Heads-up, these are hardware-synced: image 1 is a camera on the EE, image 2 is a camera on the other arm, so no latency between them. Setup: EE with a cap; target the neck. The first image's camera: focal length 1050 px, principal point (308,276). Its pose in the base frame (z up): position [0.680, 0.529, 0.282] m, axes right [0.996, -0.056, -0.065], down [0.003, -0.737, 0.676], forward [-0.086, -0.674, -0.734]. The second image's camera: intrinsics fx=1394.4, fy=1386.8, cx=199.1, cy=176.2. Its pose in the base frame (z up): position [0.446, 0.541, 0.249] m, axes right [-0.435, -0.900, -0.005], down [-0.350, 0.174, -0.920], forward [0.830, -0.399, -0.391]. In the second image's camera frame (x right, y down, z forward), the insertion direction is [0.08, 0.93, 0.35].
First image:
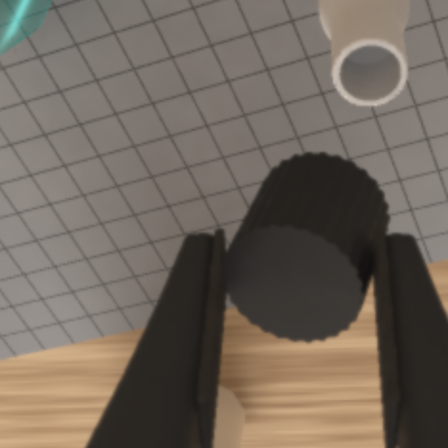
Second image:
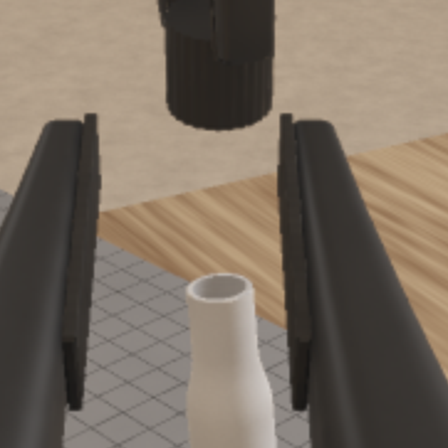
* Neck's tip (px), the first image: (370,73)
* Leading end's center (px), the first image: (324,209)
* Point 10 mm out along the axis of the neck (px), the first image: (372,101)
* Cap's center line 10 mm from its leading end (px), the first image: (307,248)
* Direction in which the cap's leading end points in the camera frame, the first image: [0.25, -0.60, 0.76]
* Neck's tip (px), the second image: (219,287)
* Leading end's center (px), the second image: (219,103)
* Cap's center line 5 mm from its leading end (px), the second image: (219,80)
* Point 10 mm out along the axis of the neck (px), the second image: (215,242)
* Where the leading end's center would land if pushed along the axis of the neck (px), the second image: (235,303)
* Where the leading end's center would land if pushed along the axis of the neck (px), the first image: (321,72)
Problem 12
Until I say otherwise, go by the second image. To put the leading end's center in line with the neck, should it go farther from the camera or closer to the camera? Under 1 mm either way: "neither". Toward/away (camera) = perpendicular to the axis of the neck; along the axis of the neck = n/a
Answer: Farther
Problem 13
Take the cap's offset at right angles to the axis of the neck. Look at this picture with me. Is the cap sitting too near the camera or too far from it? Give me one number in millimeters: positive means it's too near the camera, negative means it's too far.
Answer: +8 mm
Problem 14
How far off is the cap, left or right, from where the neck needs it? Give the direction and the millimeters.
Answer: 3 mm right
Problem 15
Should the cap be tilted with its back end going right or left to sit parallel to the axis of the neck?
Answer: Left
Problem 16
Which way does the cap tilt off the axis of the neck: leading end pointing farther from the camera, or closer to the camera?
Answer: Farther
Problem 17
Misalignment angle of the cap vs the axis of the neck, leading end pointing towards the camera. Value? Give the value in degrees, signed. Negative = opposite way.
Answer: -14
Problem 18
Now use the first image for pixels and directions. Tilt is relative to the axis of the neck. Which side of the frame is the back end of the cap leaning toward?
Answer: Left
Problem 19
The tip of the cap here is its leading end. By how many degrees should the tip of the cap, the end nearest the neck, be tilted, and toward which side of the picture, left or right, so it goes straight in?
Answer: 14° to the left
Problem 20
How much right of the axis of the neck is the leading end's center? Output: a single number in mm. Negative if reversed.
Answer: -9
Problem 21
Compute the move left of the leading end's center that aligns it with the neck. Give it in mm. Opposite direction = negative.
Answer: -9
